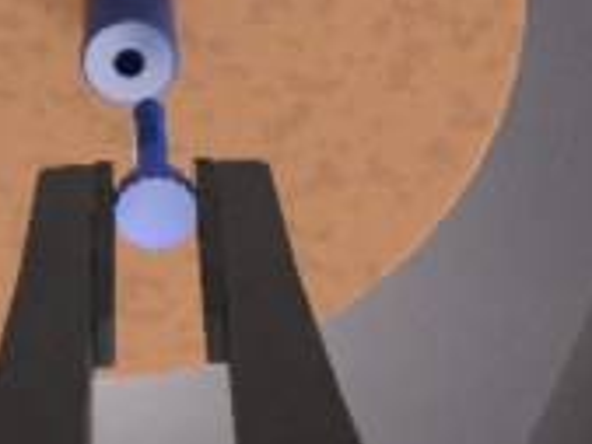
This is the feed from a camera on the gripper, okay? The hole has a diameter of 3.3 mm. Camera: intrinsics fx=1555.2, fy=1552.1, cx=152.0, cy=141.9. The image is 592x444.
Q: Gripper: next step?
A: Move the gripped bolt 1.7 mm to the left and 1.4 mm nearer to the camera. Then guide it straight in.
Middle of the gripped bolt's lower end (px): (148, 110)
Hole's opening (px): (129, 63)
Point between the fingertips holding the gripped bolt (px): (154, 182)
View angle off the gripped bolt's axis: 28°
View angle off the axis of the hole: 27°
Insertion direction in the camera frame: [-0.02, -0.49, 0.87]

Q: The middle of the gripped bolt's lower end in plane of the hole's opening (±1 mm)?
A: No
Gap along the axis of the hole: 7.2 mm
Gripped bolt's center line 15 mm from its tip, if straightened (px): (150, 192)
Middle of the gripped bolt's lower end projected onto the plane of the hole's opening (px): (147, 76)
